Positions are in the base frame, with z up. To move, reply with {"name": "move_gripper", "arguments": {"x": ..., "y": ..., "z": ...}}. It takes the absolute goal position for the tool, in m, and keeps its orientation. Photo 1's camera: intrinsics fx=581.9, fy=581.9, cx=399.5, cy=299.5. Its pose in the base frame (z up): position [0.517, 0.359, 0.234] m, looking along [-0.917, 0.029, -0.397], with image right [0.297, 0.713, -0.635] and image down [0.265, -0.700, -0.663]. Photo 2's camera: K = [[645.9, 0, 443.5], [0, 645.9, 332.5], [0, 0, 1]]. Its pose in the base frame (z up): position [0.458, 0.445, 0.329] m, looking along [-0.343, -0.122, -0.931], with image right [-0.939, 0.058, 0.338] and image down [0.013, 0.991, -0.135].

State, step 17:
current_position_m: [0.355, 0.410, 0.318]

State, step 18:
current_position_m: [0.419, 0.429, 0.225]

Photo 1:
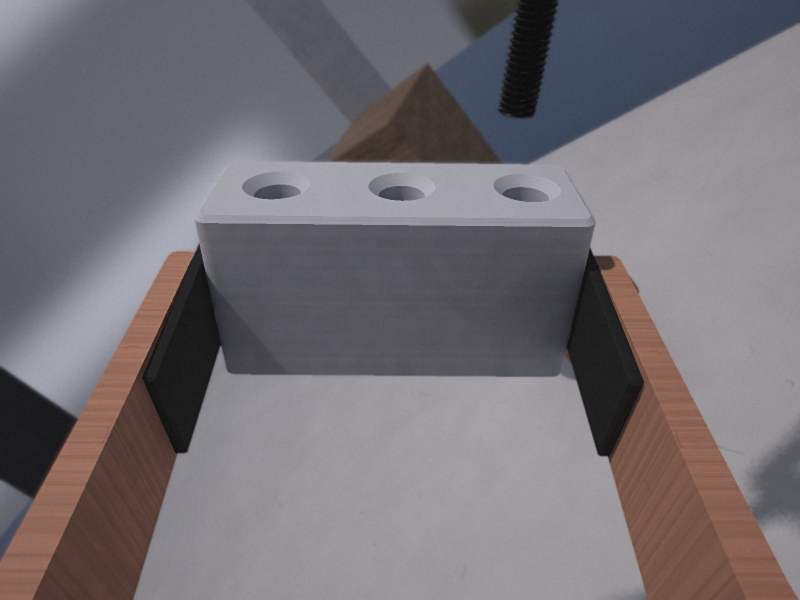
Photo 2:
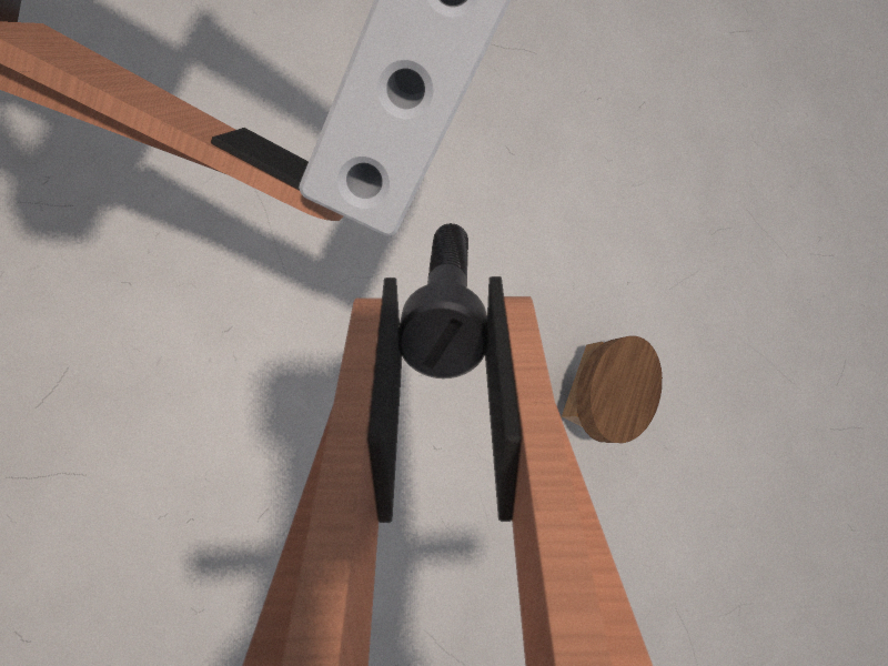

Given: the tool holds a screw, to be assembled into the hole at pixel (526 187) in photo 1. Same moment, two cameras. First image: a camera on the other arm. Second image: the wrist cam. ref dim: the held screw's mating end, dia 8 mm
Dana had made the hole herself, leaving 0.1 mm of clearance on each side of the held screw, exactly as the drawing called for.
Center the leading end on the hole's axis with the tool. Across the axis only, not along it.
{"name": "move_gripper", "arguments": {"x": 0.439, "y": 0.419, "z": 0.224}}

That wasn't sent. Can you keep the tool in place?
{"name": "move_gripper", "arguments": {"x": 0.419, "y": 0.429, "z": 0.225}}

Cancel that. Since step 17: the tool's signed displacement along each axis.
[0.064, 0.019, -0.093]
